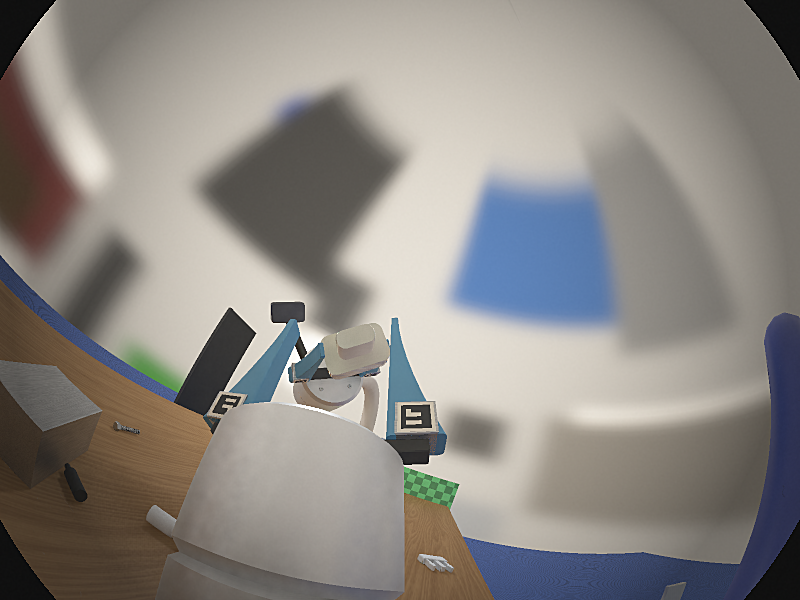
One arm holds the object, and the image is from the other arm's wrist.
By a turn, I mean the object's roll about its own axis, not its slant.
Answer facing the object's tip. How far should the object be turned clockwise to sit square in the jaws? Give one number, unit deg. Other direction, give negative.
8
